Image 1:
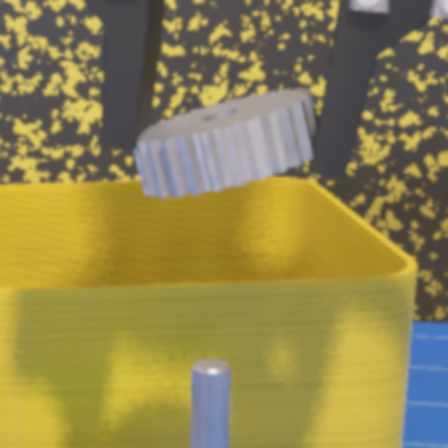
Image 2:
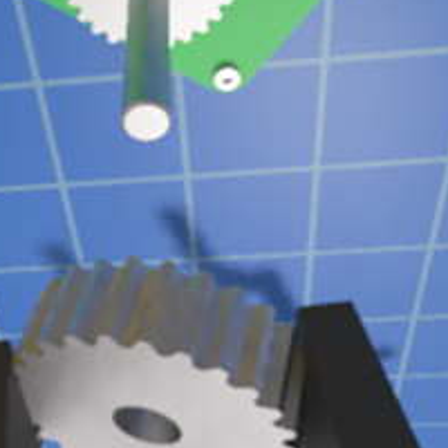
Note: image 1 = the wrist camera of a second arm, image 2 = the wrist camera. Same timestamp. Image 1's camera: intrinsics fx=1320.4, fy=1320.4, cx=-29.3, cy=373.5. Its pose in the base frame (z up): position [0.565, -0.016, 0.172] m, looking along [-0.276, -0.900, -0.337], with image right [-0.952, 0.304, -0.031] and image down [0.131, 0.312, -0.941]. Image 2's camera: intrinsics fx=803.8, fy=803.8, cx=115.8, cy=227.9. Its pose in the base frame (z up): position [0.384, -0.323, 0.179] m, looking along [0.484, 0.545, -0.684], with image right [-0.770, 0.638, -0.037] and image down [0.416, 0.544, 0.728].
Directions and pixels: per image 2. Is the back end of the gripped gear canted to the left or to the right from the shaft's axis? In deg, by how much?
Left, 14°

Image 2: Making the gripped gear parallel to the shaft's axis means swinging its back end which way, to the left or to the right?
Right

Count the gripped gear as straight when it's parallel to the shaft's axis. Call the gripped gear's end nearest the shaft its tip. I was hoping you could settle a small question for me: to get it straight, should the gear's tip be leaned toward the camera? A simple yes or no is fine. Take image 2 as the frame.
No

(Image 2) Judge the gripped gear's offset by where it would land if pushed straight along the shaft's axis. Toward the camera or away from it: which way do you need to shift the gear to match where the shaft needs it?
Toward

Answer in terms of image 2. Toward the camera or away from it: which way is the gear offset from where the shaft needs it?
Away
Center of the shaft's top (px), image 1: (211, 364)
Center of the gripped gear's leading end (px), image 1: (232, 169)
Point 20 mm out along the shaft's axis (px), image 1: (214, 274)
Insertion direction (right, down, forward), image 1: [0.03, 0.94, 0.34]
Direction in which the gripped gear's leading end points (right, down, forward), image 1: [0.28, 0.92, 0.27]
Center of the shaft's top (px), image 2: (146, 123)
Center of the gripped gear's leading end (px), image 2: (169, 349)
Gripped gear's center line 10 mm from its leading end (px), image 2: (149, 416)
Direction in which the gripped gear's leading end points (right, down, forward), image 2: [0.28, -0.73, 0.63]
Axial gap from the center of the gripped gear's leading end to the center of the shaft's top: 43.0 mm
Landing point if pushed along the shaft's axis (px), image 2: (166, 135)
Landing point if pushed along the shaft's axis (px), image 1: (225, 369)

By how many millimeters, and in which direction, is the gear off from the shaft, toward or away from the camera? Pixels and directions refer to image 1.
3.2 mm toward the camera
